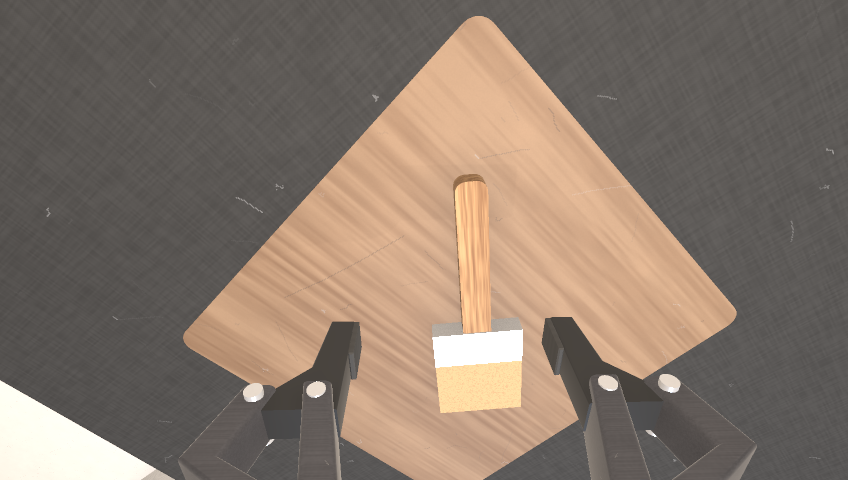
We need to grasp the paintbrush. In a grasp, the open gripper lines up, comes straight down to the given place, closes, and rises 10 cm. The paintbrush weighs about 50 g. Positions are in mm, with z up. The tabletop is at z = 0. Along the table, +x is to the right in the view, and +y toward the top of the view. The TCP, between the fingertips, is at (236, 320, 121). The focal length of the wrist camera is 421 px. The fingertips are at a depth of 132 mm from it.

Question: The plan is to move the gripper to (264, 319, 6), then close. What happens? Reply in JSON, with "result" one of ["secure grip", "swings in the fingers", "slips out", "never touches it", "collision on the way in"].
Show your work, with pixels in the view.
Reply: Open fingertips: (434, 199) and (536, 198)
Their height above the table: 6 mm
Way in: clear.
The fingers overlap it by 6 mm from their tips.
Width at the pads: 17 mm
Once gripped, the pads press on it head-on.
Weight: about 50 g
Center of mass: (476, 332), 95 mm horizontally from the middle of where it's gripped
The pads can hold that.
Answer: {"result": "secure grip"}
